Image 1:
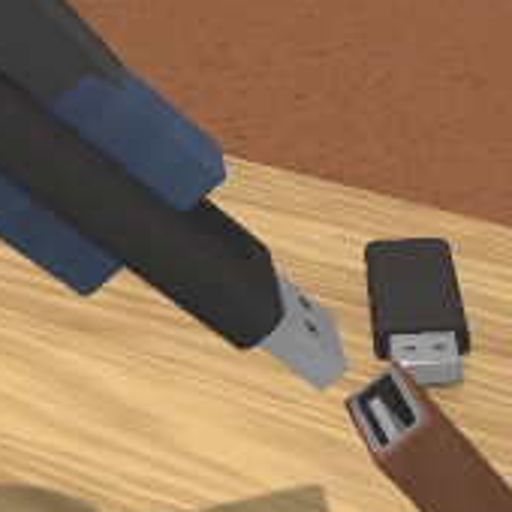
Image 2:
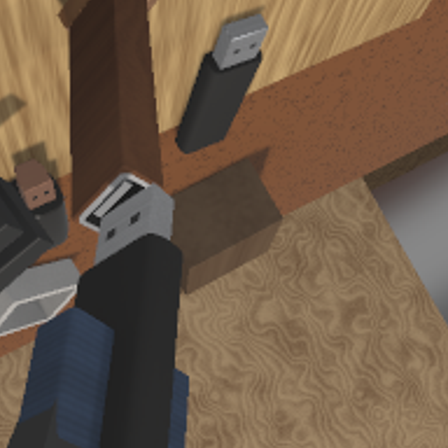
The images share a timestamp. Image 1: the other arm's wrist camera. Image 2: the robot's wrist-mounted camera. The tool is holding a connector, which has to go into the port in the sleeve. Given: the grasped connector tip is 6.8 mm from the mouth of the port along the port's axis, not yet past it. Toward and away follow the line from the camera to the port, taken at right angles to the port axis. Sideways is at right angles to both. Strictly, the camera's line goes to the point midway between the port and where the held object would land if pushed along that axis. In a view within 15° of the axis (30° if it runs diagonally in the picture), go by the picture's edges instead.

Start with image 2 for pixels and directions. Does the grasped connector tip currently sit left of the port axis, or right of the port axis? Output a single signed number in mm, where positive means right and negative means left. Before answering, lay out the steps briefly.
Tip at (137, 208), port at (117, 205)
Gap along the axis ≈ 6.8 mm
Pushed straight in, it lands at (135, 176)
Its miss has a component of 19.8 px right
Scale that way ≈ 6.22 px/mm
Offset = 19.8 / 6.22 = 3.2 mm
Final answer: +3.2

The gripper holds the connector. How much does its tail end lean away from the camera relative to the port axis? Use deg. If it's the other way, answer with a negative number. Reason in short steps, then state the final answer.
If it were straight, the connector would be seen about 47° from end-on
It's seen about 44° from end-on
Its tail end leans 47 - 44 = 3° towards the camera, so its tip points away from the camera
Final answer: -3

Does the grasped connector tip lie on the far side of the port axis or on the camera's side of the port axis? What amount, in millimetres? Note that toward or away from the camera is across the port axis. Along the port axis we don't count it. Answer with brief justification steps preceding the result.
Image 2: tip at (137, 208), port at (117, 205)
Image 1: tip at (327, 353), port at (385, 409)
Let g be the gap along the axis, d the offset away from image 2's camera, and s the offset to the right in image 2
s ≈ 3.2 mm
In image 2 it looks 0.3 mm out along the axis: 0.73 g + 0.69 d - 0.01 s = 0.3
In image 1 it looks 9.7 mm out along the axis: 0.85 g - 0.46 d + 0.26 s = 9.7
Solving: g = 6.8 mm, d = -6.7 mm
Final answer: 6.7 mm to the camera's side

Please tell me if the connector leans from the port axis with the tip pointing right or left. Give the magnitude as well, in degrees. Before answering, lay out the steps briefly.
Tip at (137, 208)
30 mm back along its center line: (117, 367)
If it were straight, that would be at (148, 373)
The difference has a component of 31.0 px left
At about 7.49 px/mm, that's 31.0 / 7.49 = 4.1 mm
Its tail end leans asin(4.1 / 30) = 8° that way, so its tip points right
Final answer: 8° right

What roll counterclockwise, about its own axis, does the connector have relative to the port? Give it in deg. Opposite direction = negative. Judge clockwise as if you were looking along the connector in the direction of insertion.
-8

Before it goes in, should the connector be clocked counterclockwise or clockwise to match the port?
counterclockwise
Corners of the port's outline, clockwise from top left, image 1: (355, 398), (388, 371), (417, 420), (381, 448)
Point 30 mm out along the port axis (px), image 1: (226, 238)
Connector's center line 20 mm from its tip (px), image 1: (205, 259)
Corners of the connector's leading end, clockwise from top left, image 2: (100, 217), (153, 181), (175, 199), (122, 233)
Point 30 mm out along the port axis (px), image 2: (125, 357)
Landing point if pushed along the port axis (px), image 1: (360, 388)

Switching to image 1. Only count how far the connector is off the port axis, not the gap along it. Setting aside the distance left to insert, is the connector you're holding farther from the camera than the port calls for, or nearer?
Farther

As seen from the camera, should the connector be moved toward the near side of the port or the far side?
near
